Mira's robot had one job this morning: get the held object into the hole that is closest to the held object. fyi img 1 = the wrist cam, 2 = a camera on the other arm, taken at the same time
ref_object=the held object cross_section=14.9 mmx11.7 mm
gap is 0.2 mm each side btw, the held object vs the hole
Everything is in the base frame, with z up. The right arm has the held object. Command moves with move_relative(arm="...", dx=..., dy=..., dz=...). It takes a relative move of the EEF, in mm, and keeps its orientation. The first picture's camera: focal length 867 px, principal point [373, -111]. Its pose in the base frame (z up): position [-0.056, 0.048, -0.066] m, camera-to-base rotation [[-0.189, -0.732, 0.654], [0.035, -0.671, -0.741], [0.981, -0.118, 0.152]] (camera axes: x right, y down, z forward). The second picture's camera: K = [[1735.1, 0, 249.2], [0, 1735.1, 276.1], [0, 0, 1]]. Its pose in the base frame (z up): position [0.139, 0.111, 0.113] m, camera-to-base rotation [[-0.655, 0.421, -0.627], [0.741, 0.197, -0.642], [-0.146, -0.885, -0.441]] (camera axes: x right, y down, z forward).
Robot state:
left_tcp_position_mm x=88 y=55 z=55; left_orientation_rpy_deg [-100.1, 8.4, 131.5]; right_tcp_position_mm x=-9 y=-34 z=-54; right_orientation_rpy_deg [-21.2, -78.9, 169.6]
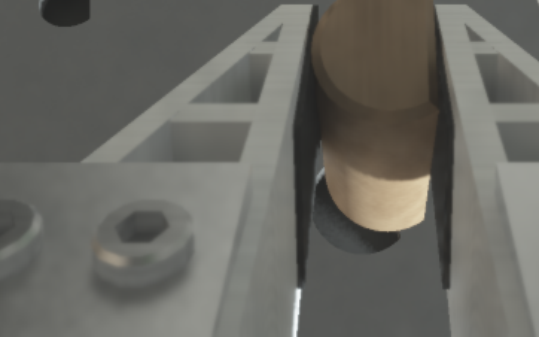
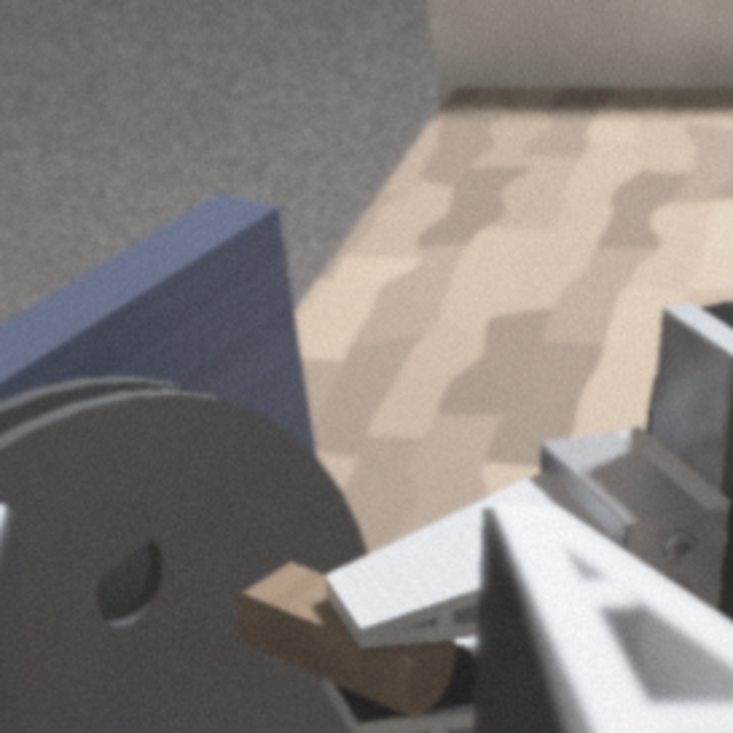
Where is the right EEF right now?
x=-9 y=-34 z=-54
